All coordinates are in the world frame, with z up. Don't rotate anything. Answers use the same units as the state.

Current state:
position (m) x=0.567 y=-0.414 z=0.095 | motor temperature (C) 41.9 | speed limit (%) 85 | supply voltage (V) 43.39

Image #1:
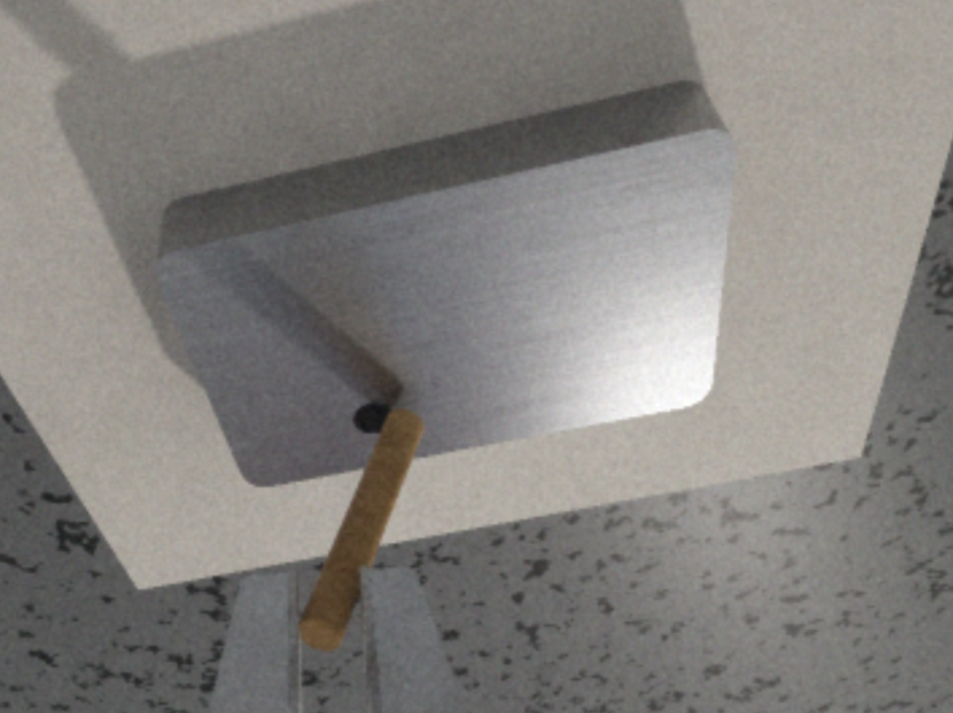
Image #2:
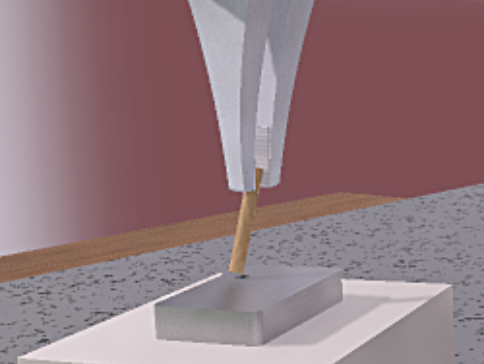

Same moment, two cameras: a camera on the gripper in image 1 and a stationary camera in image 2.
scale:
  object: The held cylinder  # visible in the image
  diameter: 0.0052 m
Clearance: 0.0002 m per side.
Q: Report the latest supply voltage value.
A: 43.39 V
